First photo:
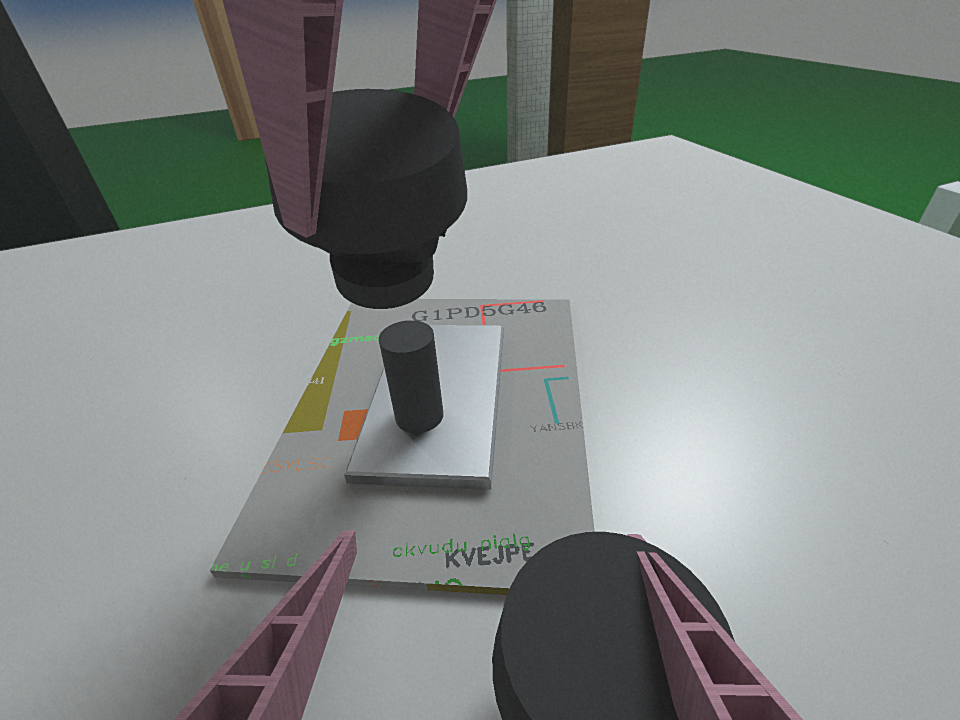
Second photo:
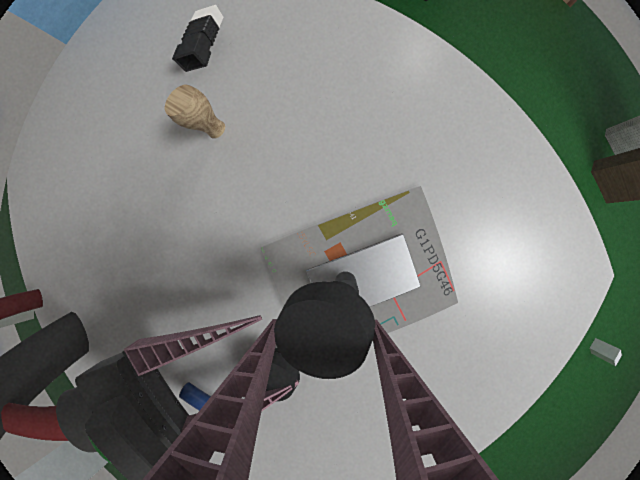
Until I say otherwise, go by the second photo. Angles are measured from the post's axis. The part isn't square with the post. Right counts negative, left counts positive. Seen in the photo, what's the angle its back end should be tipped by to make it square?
-9.3°
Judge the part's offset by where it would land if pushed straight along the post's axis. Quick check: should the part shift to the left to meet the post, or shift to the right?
It should shift to the right.
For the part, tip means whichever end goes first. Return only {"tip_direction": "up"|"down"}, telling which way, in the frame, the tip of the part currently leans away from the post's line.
{"tip_direction": "up"}
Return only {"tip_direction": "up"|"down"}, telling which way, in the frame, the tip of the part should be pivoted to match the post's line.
{"tip_direction": "down"}
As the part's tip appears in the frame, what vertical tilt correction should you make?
Tip tilted down
